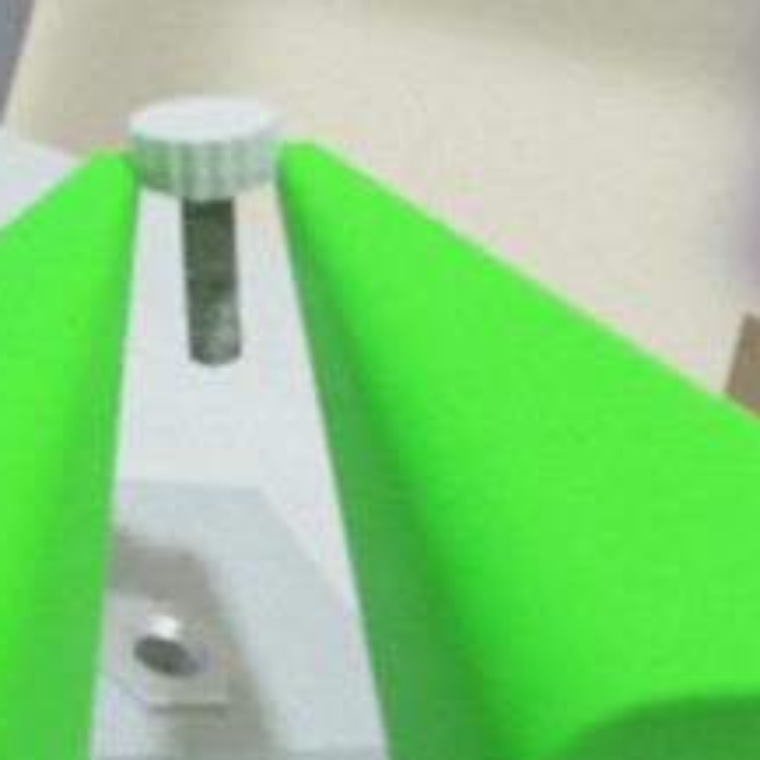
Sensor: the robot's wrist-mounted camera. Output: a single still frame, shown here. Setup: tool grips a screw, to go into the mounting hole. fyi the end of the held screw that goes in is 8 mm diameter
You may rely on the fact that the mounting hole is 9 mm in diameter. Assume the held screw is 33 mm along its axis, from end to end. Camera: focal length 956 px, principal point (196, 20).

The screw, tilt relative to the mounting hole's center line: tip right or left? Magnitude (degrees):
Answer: Right, 16°

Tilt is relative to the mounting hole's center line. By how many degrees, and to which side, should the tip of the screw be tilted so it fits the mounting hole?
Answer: 16° to the left

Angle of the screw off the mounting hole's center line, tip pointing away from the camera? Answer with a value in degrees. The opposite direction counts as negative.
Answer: 14

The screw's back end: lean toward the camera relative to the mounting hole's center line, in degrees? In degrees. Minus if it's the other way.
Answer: 14

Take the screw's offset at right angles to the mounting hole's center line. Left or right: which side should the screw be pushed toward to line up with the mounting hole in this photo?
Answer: right

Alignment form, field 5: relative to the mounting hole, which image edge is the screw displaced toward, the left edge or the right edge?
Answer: Left edge

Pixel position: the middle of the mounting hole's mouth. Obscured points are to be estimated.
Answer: (166, 645)

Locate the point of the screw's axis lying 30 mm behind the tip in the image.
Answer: (203, 141)

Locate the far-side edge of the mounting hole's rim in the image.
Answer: (171, 626)

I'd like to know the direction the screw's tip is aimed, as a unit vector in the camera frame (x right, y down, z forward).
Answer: [0.05, 0.98, 0.19]

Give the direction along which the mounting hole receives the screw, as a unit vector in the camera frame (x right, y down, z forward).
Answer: [-0.26, 0.96, -0.01]

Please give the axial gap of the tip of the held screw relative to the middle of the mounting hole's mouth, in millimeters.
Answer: 40 mm

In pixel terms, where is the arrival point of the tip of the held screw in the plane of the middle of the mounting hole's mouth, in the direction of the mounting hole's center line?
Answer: (137, 639)
